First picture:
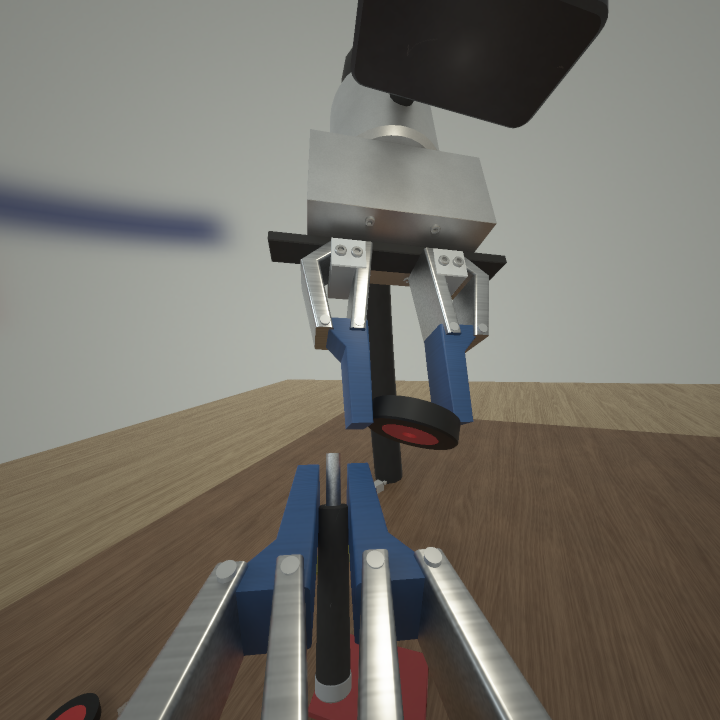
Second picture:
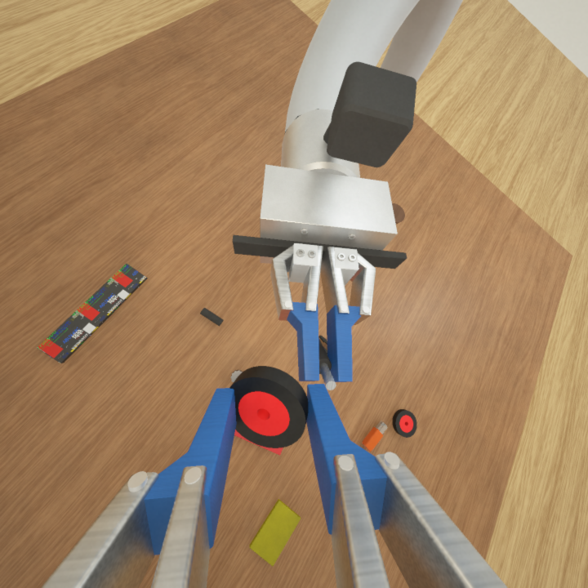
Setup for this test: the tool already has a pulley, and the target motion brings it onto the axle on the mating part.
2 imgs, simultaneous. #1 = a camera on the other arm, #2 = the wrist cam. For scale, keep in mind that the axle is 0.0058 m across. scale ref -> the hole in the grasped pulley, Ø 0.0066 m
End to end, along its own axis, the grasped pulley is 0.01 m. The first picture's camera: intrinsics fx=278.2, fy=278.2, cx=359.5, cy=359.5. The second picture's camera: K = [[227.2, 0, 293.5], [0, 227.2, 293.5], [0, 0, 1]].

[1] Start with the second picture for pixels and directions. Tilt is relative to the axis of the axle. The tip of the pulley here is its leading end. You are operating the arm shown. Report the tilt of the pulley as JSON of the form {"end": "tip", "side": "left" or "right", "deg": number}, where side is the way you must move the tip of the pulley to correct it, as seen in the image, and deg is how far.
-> {"end": "tip", "side": "left", "deg": 19}

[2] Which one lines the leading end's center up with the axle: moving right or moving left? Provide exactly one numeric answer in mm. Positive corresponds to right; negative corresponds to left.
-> +33.5

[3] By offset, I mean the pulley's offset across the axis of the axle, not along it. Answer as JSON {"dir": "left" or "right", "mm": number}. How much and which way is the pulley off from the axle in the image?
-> {"dir": "left", "mm": 33.5}
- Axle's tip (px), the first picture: [333, 453]
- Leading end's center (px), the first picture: [409, 435]
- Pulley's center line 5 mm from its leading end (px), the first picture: [411, 424]
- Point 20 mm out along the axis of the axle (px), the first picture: [333, 404]
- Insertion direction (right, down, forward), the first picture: [0.03, 0.94, -0.35]
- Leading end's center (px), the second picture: [270, 399]
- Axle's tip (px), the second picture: [330, 385]
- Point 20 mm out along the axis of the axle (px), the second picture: [341, 412]
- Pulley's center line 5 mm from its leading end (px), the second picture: [266, 406]
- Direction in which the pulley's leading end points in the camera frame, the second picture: [0.23, -0.28, 0.93]
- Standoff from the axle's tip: 6.8 mm
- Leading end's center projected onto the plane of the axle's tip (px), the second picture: [270, 391]
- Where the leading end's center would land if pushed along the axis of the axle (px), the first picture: [410, 451]
